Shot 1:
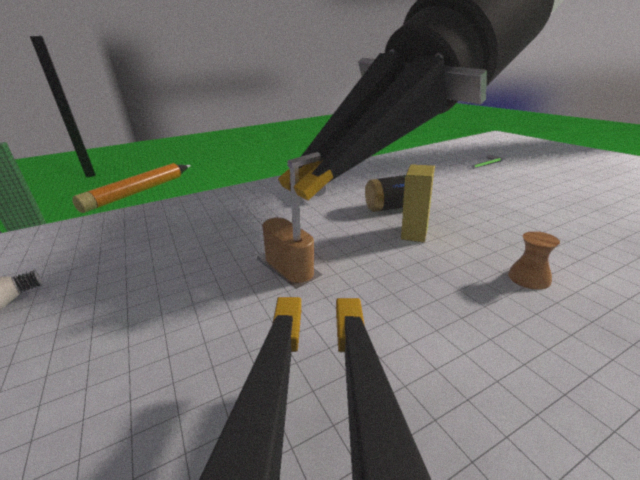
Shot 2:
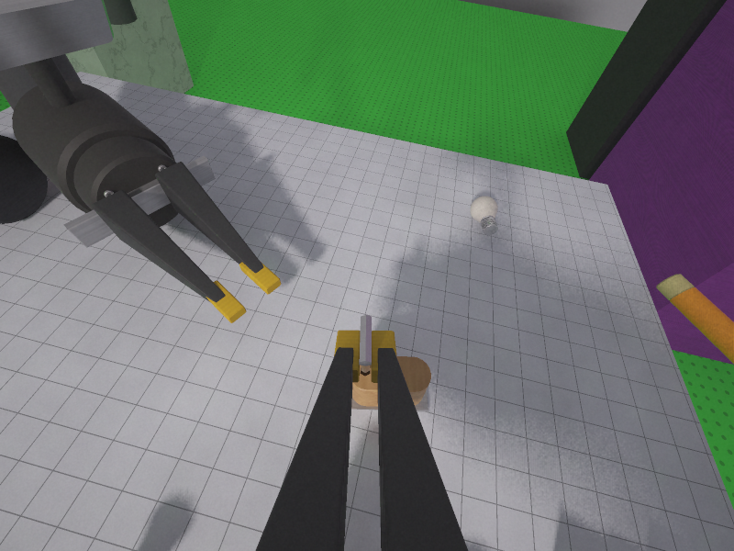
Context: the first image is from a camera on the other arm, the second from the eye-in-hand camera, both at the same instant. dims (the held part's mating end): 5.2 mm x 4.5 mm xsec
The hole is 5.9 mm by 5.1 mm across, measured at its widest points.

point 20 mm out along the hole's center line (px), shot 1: (297, 211)
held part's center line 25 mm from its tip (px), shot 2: (365, 347)
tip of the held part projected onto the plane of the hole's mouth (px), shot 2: (365, 369)
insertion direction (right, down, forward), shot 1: [0.00, 0.84, 0.54]
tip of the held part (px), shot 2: (365, 368)
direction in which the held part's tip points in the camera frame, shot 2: [-0.01, 0.60, 0.80]

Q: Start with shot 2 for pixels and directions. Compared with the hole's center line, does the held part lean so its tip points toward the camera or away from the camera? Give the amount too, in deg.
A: 0 degrees
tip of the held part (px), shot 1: (296, 239)

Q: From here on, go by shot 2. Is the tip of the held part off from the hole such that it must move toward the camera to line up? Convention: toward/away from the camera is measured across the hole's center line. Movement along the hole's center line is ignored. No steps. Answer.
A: yes

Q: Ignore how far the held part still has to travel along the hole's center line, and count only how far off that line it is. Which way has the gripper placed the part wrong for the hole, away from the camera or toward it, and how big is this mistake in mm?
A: Away from the camera, 0.9 mm.
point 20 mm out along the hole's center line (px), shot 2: (365, 355)
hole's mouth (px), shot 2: (365, 370)
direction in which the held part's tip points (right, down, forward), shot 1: [0.00, 0.84, 0.54]
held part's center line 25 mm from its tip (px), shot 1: (295, 202)
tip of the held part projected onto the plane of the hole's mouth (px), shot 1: (296, 240)
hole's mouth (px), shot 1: (298, 240)
